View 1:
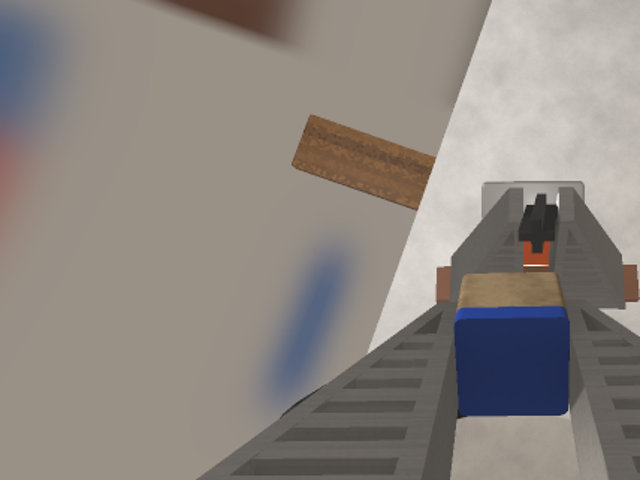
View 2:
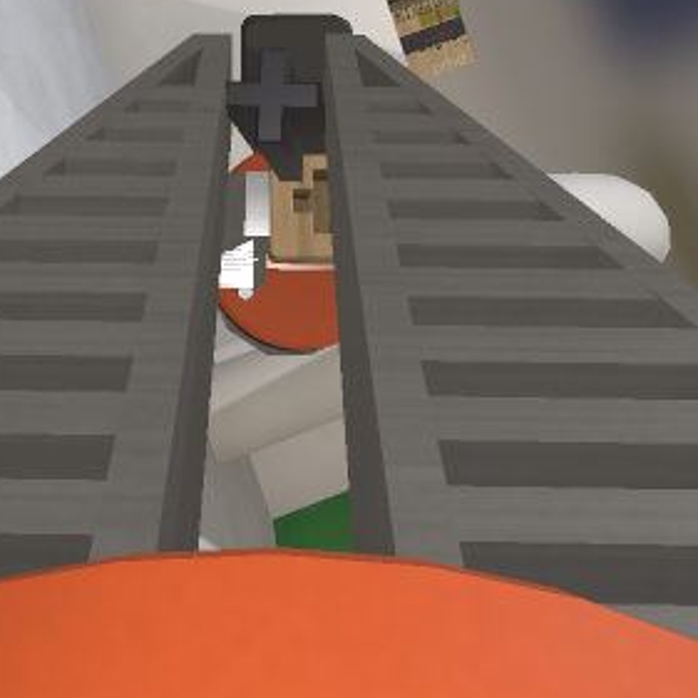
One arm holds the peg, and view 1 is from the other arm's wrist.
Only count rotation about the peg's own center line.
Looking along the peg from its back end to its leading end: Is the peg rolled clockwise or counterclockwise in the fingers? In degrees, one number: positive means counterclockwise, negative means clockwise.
-2

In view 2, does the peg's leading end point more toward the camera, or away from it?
away
